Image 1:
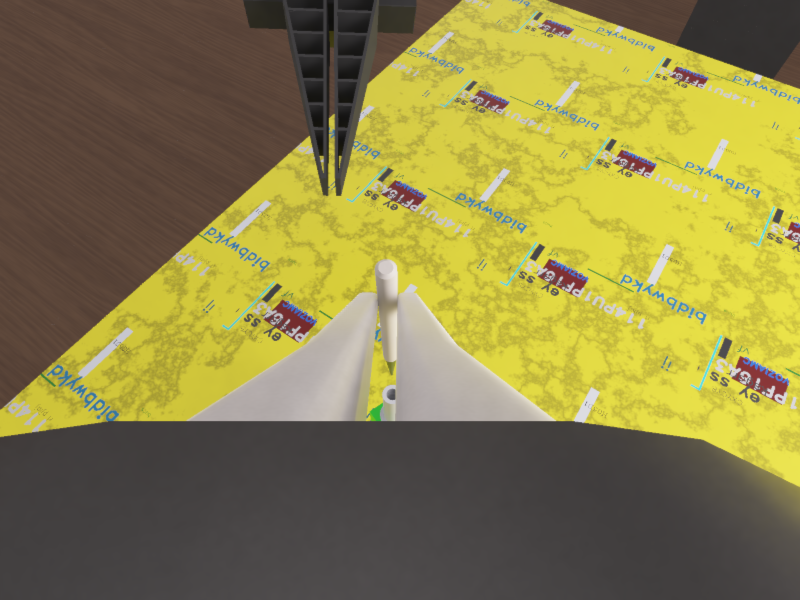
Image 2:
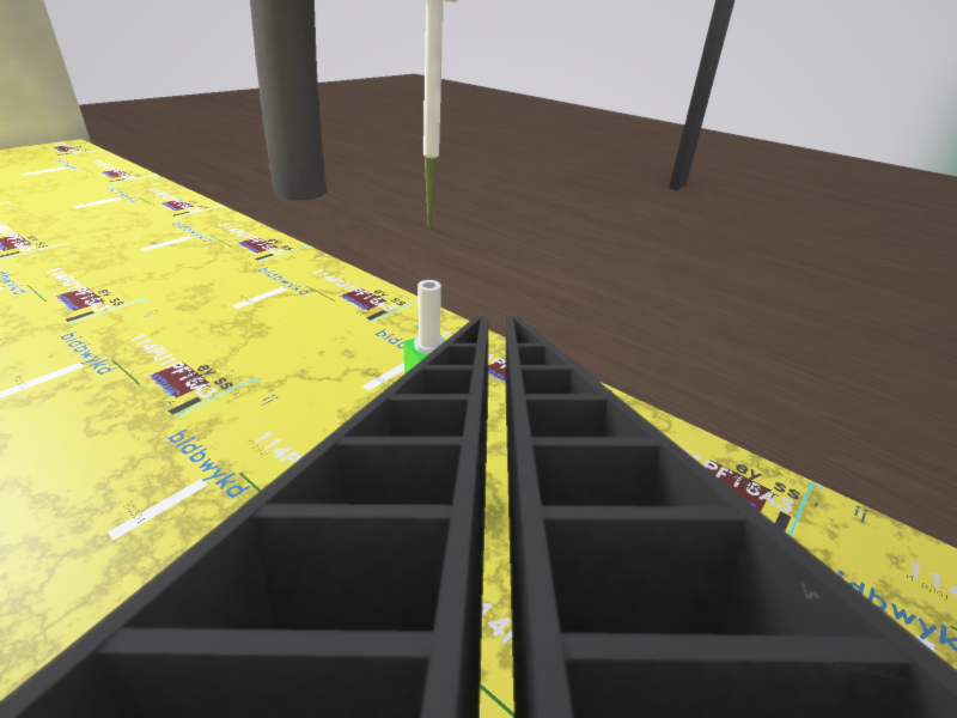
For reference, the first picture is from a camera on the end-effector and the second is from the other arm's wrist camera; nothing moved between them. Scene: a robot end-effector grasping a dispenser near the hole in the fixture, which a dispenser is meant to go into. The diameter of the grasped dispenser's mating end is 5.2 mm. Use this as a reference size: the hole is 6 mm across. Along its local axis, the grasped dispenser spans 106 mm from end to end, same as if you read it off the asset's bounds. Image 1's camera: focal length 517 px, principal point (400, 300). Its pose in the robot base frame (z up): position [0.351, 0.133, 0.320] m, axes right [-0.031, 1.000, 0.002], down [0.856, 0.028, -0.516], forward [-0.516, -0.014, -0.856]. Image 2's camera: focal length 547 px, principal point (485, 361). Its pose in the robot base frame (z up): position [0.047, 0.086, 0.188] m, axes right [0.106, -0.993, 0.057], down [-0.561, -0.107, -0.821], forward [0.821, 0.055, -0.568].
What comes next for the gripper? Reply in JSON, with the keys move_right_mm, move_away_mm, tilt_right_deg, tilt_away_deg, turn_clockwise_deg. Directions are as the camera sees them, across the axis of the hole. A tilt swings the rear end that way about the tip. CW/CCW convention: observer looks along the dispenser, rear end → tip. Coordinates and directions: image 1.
{"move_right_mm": 0.0, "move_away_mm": -0.1, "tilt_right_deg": 0, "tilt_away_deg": 8, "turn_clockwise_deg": 0}
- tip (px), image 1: (391, 374)
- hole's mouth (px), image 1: (392, 394)
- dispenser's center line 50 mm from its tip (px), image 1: (389, 337)
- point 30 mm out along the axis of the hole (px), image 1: (391, 369)
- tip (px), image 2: (429, 230)
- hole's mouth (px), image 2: (429, 285)
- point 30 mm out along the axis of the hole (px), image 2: (429, 218)
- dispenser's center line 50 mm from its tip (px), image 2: (432, 94)
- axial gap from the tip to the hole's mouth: 25.0 mm
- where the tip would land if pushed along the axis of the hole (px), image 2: (429, 285)
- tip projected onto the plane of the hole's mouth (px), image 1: (392, 394)
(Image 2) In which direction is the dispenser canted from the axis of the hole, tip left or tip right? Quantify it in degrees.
left, 1°
